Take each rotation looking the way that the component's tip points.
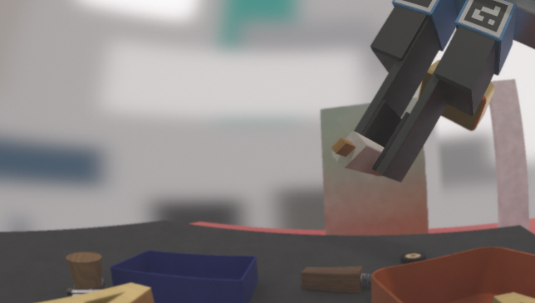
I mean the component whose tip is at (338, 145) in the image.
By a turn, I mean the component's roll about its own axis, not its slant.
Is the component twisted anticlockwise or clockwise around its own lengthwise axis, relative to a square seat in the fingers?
Anticlockwise
